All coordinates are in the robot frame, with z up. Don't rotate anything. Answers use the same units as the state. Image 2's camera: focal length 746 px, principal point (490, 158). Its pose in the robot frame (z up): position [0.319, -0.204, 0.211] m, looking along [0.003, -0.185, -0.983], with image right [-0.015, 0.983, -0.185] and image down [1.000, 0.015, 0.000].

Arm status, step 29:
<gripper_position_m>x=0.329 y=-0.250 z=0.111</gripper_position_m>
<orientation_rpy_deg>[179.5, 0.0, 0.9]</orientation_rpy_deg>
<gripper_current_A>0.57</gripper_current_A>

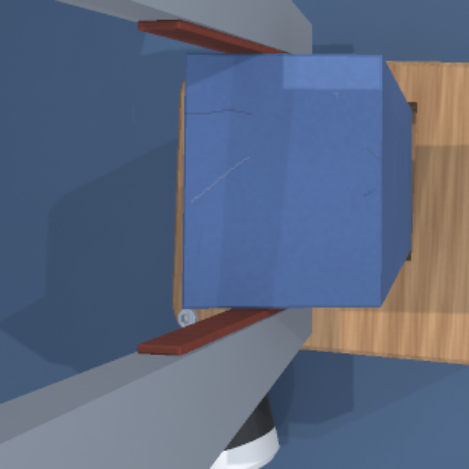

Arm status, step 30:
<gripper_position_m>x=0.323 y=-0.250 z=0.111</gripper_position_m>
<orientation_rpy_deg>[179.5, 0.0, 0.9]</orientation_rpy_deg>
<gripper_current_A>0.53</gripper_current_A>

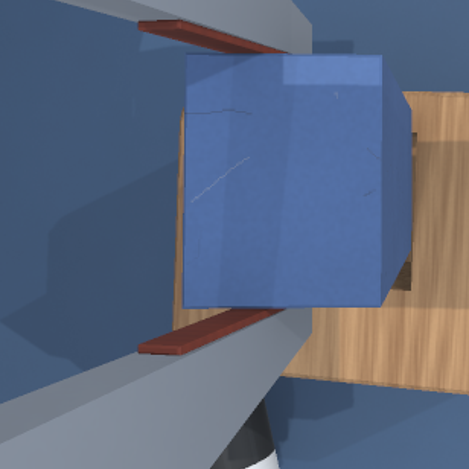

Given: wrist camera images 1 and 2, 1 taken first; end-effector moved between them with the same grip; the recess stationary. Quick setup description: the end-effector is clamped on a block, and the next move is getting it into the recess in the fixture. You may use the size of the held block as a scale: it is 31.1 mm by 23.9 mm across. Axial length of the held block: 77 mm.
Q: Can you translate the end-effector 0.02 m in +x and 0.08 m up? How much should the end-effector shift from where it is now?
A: x=0.020 y=0.000 z=0.080
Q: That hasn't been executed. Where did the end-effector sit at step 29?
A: x=0.329 y=-0.250 z=0.111
